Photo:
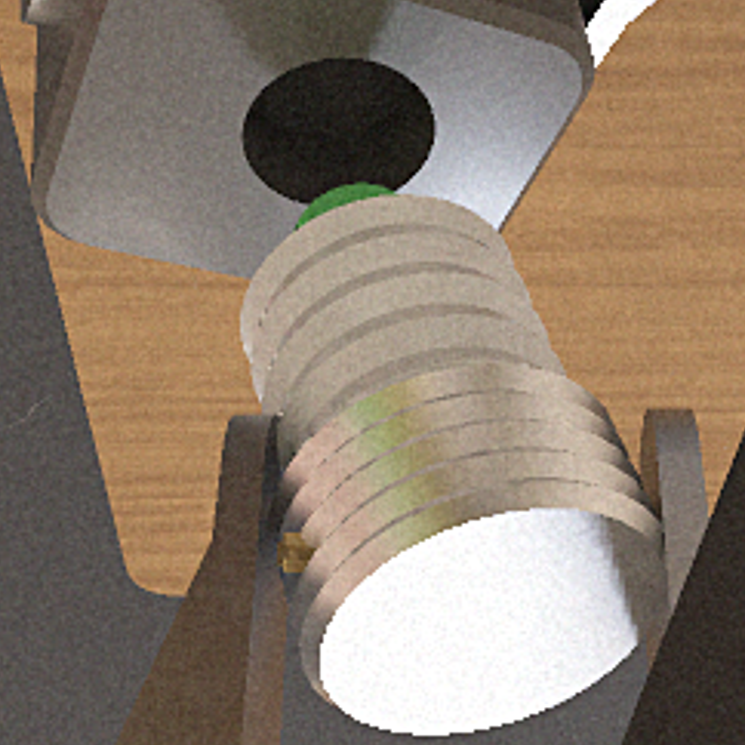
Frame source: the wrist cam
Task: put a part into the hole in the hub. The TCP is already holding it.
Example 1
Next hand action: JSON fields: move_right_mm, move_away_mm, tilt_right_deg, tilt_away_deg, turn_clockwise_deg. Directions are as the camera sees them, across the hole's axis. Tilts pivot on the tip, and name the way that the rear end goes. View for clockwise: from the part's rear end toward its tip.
{"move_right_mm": -0.1, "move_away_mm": -2.0, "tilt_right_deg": -8, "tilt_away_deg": 5, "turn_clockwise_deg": 0}

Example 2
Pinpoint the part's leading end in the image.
(353, 233)

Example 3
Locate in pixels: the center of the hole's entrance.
(339, 136)

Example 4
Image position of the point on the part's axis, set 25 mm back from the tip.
(413, 401)

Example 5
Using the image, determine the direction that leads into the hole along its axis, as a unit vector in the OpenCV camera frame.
[-0.13, -0.81, 0.57]

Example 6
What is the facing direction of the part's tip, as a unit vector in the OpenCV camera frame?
[-0.26, -0.73, 0.63]

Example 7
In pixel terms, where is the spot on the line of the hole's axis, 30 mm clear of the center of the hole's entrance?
(367, 349)

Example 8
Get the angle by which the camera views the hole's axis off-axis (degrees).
41

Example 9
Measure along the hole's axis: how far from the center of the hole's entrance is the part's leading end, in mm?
12.5 mm

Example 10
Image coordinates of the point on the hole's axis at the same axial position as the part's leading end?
(350, 219)

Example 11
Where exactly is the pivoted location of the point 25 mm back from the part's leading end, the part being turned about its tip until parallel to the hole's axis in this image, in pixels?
(378, 424)
